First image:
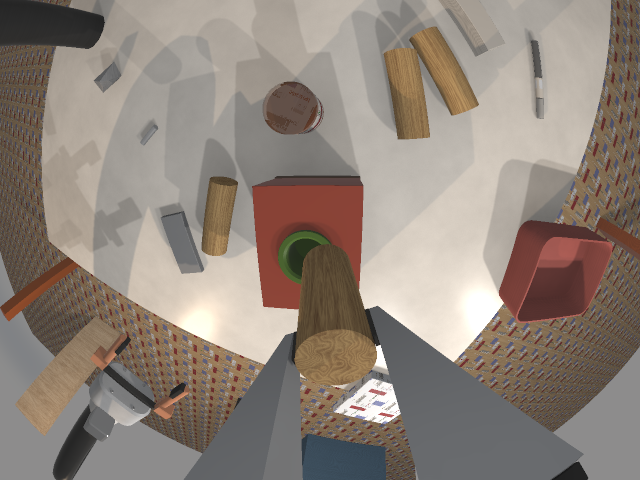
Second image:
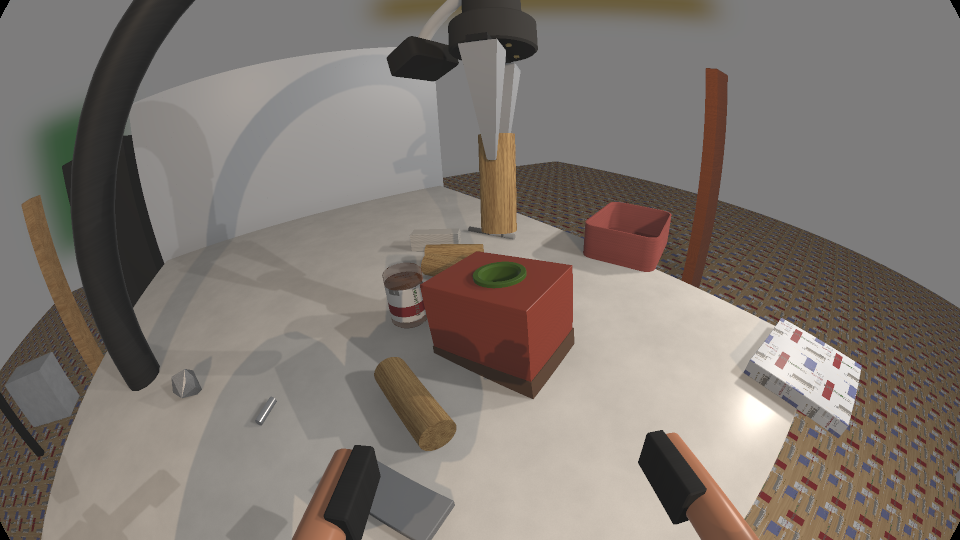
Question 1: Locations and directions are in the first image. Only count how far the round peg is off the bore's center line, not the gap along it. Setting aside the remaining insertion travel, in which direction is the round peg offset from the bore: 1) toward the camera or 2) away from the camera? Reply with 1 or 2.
1
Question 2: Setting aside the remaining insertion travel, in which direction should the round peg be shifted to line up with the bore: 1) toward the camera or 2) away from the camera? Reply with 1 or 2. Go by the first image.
2
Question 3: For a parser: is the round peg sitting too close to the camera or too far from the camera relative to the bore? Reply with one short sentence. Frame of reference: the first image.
It is too close to the camera.
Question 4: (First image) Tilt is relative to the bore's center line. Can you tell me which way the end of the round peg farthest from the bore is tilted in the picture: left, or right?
Right
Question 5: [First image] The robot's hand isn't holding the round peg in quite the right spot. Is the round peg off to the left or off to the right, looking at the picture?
It's off to the right.
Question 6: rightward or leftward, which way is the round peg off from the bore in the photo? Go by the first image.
rightward
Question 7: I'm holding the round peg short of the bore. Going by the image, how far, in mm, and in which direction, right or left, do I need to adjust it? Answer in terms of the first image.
15.6 mm, left
